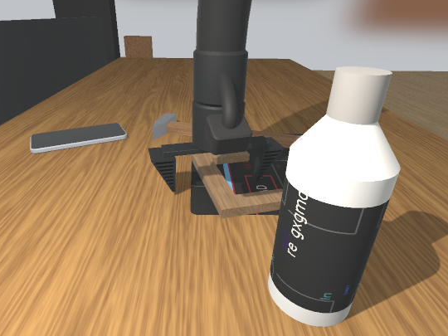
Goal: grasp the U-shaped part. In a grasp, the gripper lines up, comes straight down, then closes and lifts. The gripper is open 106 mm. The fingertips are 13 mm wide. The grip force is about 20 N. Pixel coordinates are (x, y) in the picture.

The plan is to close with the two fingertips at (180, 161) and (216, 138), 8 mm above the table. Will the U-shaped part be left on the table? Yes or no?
Yes
